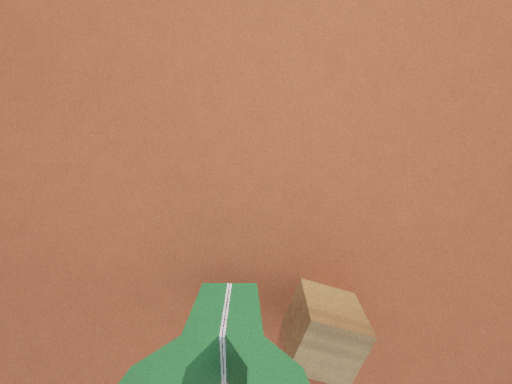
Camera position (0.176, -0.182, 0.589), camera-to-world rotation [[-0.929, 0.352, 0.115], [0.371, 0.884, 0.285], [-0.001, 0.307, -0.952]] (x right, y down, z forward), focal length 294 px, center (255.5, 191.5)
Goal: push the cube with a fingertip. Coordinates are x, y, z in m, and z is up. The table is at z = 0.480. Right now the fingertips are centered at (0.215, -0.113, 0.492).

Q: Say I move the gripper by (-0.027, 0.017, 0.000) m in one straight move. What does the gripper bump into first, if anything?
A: The cube
